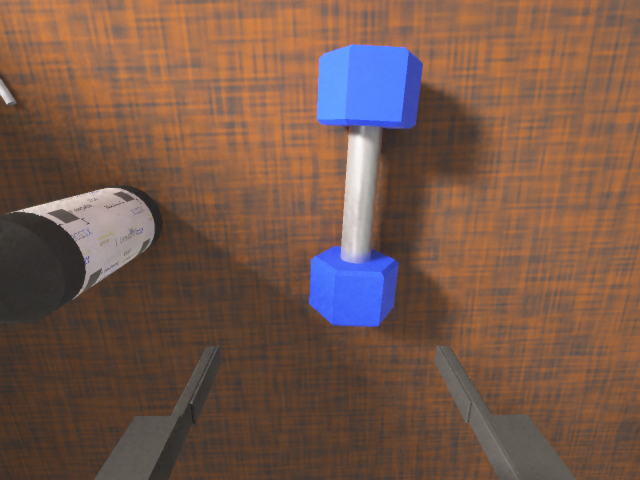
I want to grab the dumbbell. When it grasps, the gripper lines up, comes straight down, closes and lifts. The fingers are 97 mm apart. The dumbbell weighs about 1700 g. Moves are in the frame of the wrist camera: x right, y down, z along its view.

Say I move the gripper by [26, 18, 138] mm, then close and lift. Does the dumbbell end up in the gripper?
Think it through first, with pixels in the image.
Open fingertips: [297, 321] and [411, 321]
Their height above the table: 29 mm
Way in: clear.
Between the pads: nothing. They close 7 mm to the side of it.
Answer: No.

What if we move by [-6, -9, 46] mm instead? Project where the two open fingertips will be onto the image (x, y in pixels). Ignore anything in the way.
[233, 313] and [399, 312]

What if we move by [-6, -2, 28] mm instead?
[224, 332] and [407, 331]

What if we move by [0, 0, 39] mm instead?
[240, 331] and [412, 330]

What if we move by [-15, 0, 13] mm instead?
[197, 345] and [395, 344]

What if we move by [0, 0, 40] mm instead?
[241, 330] and [412, 330]

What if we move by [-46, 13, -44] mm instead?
[37, 439] and [339, 438]

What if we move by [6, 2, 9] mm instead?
[238, 351] and [441, 351]

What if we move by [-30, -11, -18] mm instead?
[132, 341] and [375, 341]
